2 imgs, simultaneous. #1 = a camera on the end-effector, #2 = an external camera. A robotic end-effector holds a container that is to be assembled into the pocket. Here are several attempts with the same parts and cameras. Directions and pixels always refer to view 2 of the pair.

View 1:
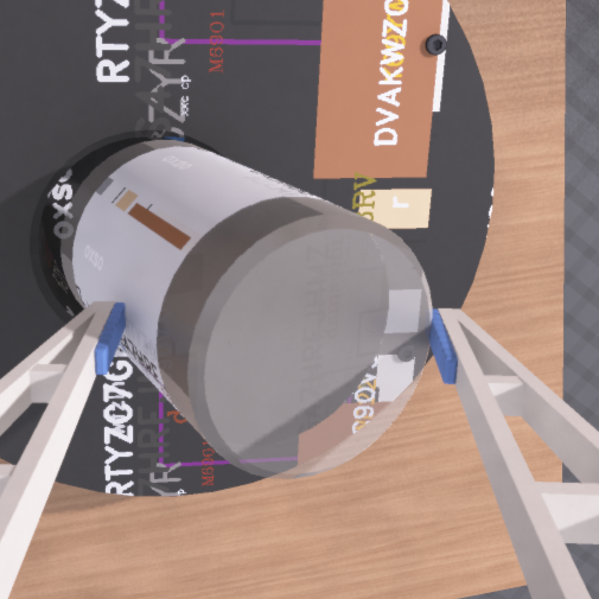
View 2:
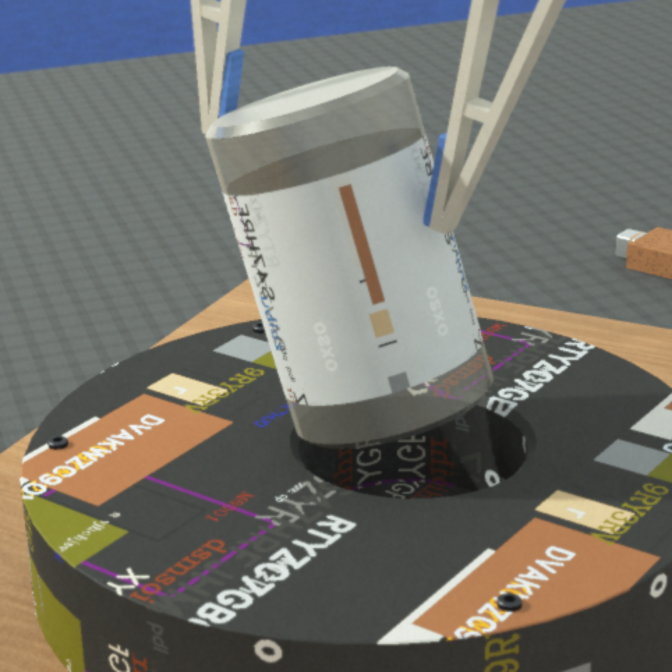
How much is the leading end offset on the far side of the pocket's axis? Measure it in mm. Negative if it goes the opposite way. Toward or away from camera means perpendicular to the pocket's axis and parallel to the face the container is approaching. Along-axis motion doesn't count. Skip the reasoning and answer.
-3.6

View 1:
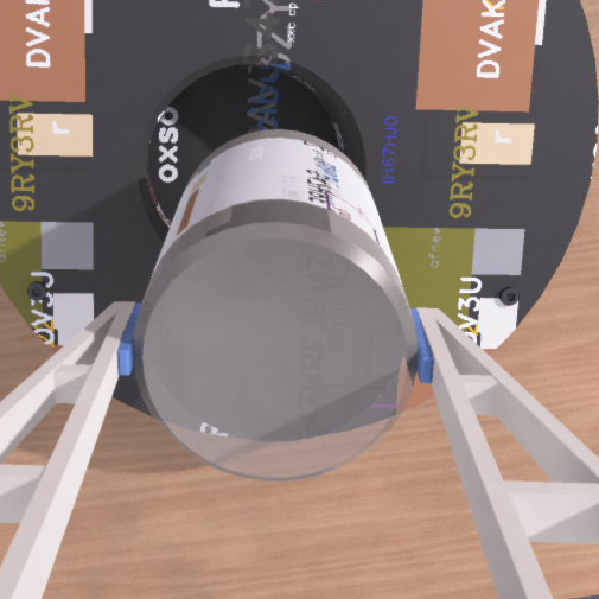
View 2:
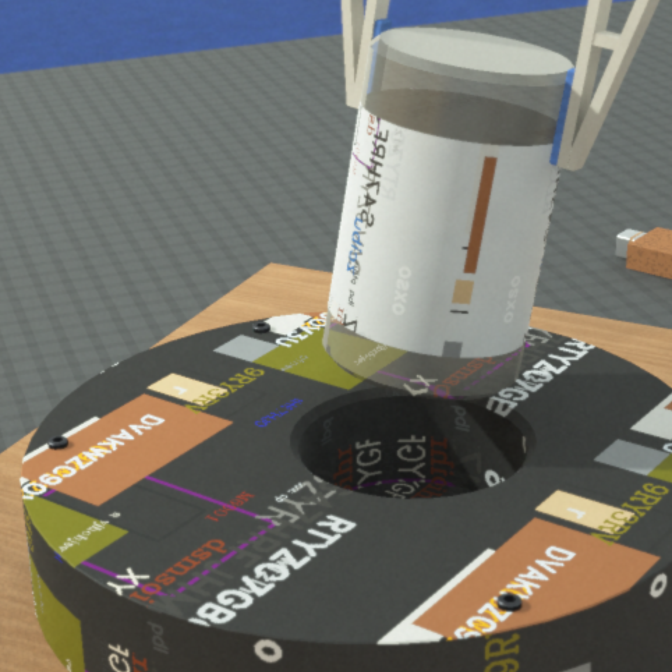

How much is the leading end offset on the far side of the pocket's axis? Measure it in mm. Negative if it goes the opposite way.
+11.8

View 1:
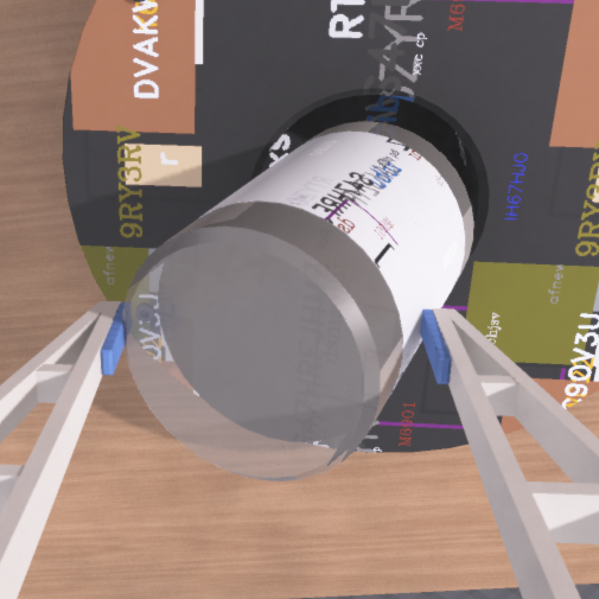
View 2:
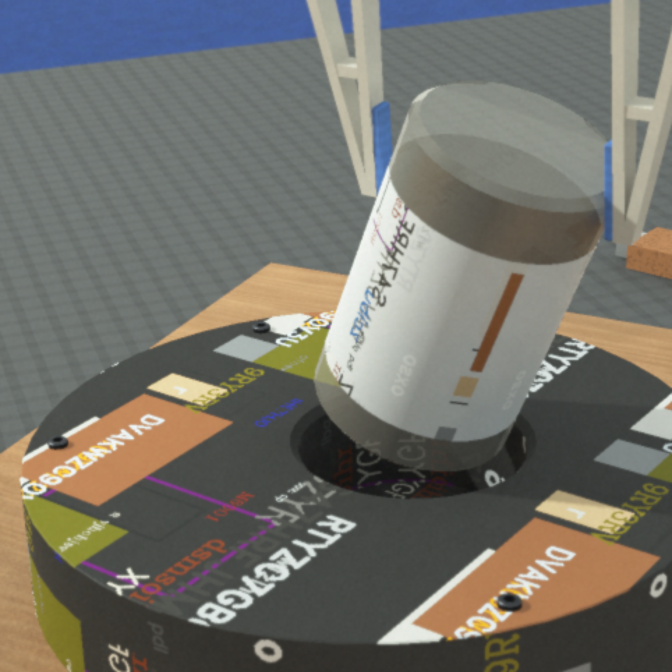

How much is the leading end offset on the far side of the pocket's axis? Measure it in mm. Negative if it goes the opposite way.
+0.3

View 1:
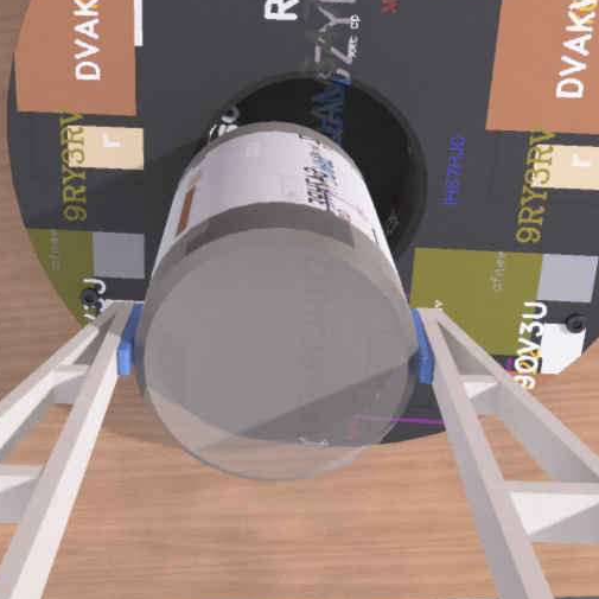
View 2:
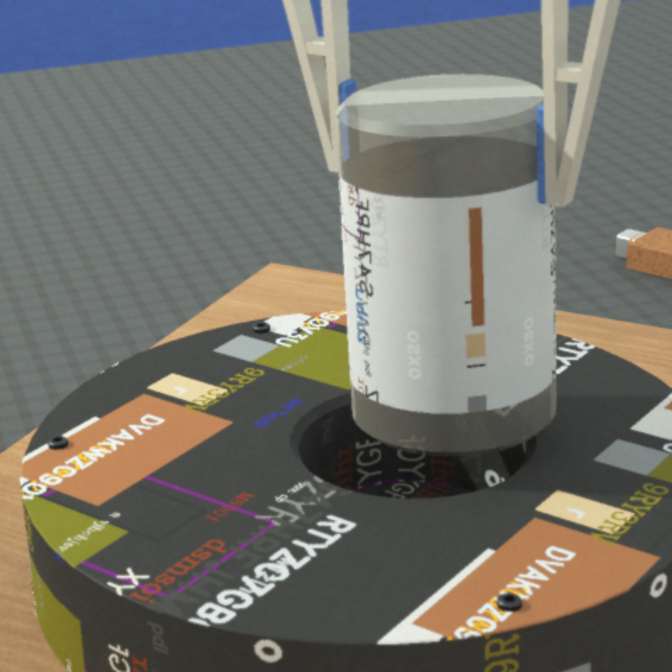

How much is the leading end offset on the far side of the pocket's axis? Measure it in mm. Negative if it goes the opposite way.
0.0

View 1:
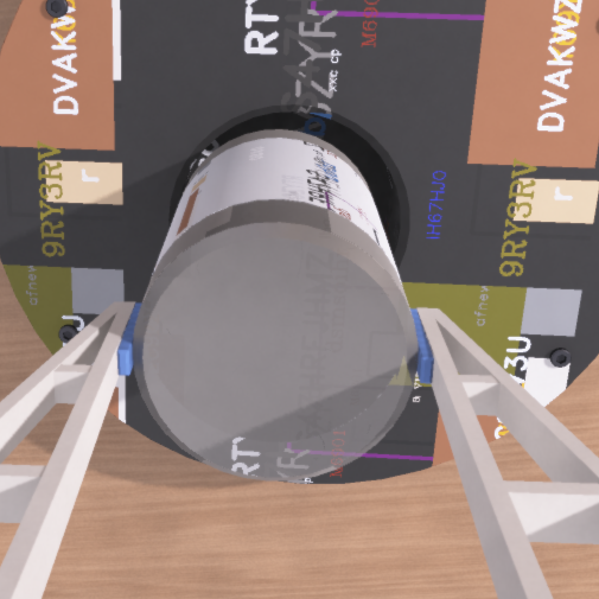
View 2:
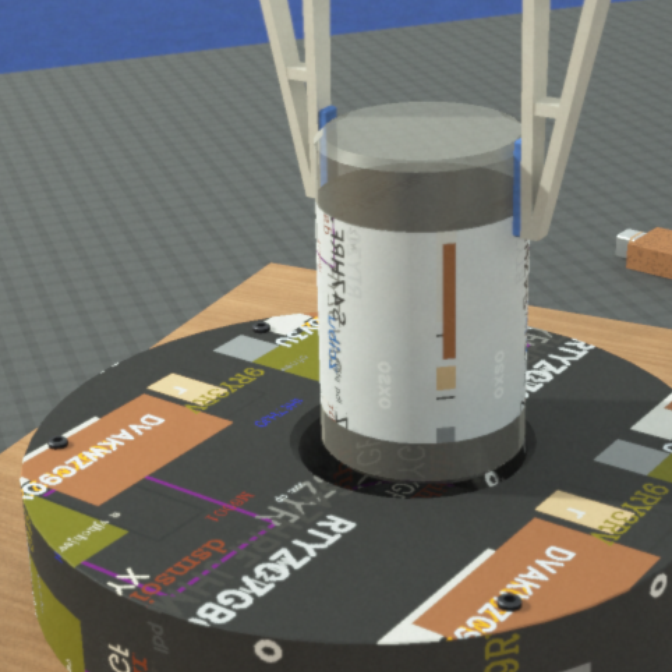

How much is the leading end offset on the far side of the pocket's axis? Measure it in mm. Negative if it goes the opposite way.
-1.5
